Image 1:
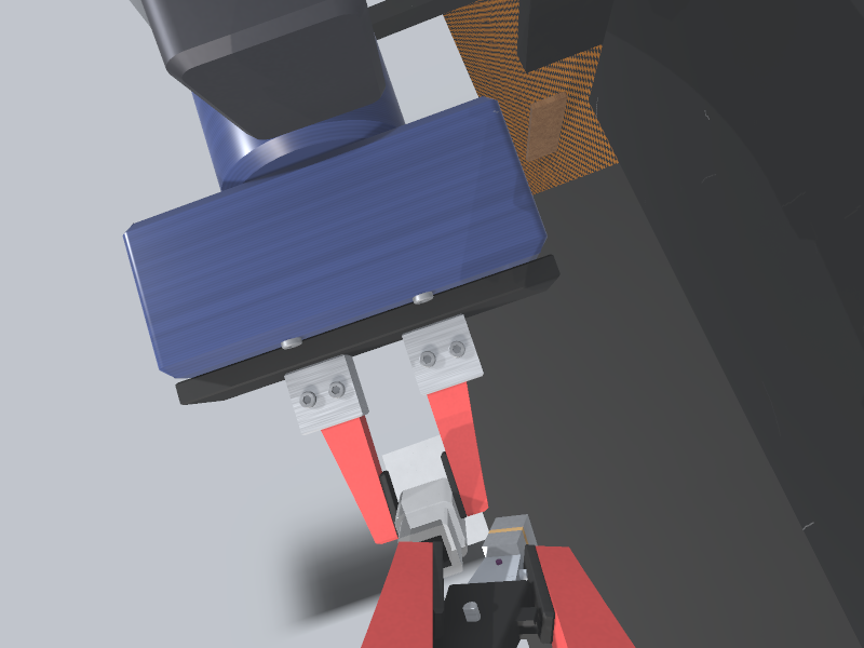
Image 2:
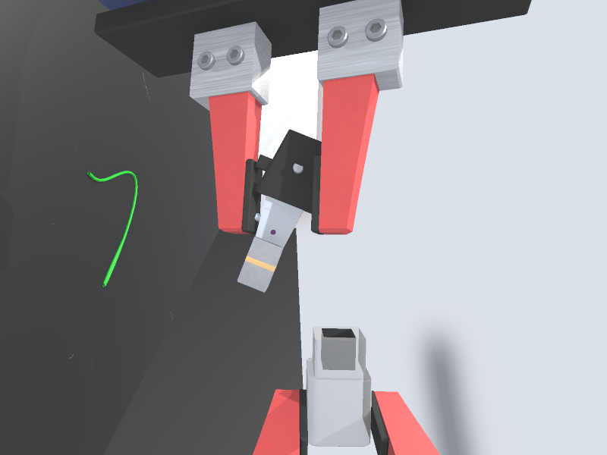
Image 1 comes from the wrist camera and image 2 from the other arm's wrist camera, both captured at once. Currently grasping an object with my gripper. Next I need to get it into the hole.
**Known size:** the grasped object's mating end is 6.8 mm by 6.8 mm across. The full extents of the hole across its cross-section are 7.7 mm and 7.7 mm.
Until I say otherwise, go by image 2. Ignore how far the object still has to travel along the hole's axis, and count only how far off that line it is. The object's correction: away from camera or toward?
Away from the camera.
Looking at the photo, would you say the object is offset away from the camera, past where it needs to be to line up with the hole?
No
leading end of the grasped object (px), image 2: [252, 284]
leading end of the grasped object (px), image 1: [516, 530]
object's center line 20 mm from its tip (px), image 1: [491, 595]
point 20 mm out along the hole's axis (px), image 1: [428, 610]
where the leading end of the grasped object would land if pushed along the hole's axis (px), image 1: [509, 504]
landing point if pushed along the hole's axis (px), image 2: [251, 338]
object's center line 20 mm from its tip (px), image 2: [284, 204]
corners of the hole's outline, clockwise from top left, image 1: [408, 545], [441, 534], [452, 565], [420, 575]
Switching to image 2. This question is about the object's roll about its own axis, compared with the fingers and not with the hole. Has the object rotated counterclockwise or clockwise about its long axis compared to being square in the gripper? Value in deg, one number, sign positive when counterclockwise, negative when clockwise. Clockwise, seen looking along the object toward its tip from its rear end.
+21
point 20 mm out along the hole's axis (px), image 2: [340, 252]
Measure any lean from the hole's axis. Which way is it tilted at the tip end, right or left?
left
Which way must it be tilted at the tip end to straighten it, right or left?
right
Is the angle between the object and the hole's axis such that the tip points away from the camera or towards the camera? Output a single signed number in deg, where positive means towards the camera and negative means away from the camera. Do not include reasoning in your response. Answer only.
-1
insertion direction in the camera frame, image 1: [0.03, -0.09, 1.00]
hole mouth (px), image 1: [430, 555]
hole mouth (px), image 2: [338, 332]
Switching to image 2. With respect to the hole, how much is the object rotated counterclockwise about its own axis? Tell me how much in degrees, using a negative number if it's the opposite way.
-1
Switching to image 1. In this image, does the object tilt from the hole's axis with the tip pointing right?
yes
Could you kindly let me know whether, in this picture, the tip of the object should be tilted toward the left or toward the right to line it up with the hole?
The tip should be tilted toward the left.
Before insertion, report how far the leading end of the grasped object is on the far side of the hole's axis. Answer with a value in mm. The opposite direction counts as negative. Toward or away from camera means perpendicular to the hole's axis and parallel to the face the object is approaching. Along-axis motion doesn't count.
-10
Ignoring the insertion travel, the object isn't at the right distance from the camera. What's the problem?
It's too close to the camera.
